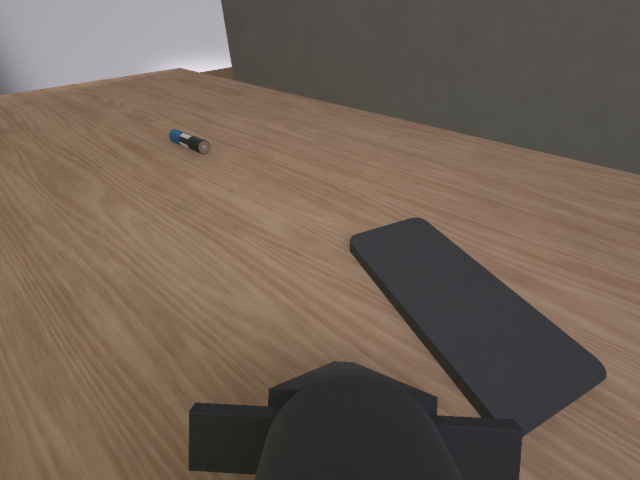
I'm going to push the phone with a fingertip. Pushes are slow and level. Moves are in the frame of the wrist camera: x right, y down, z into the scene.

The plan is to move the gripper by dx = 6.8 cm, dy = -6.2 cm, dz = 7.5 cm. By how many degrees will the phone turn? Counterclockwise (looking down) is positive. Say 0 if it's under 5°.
-30

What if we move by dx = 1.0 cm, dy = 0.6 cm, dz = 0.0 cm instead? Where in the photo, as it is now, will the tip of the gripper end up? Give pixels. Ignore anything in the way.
(361, 377)
